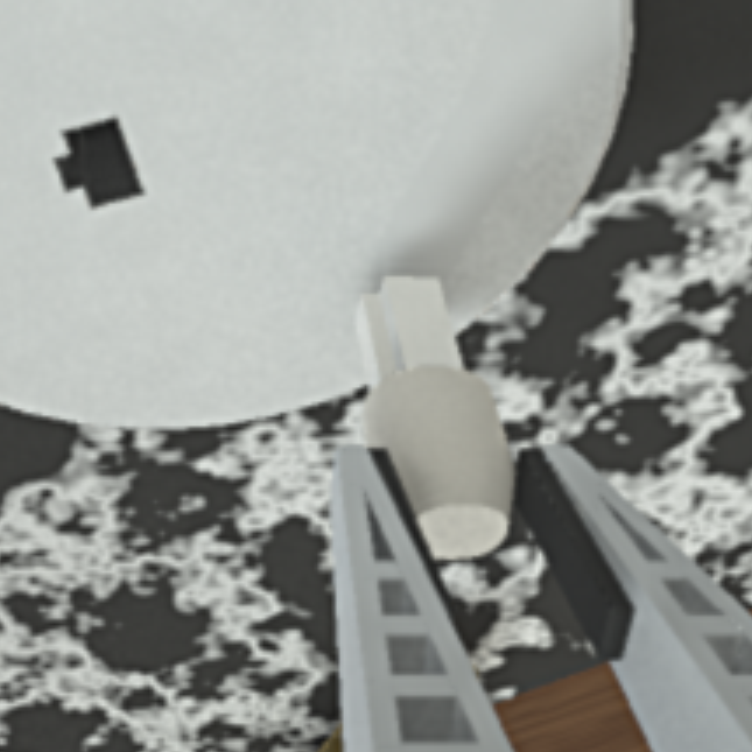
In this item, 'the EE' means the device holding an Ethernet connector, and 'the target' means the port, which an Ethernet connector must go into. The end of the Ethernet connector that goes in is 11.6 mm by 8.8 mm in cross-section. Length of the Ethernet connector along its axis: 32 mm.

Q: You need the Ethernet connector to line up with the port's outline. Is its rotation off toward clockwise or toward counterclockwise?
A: It's off toward clockwise.
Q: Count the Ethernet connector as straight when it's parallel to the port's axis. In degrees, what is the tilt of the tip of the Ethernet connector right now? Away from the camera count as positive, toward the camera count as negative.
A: -8°
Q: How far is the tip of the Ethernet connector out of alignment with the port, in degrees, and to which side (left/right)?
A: 4 degrees, right
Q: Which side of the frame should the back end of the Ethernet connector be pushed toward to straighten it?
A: Right
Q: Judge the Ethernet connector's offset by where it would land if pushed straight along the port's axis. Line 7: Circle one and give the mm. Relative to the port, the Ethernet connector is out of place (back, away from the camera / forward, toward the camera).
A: Back, away from the camera, 30 mm
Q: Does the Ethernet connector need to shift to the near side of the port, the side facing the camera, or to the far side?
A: near
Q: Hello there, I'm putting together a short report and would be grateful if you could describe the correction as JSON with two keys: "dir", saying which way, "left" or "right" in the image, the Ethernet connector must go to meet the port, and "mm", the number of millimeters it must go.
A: {"dir": "left", "mm": 31}
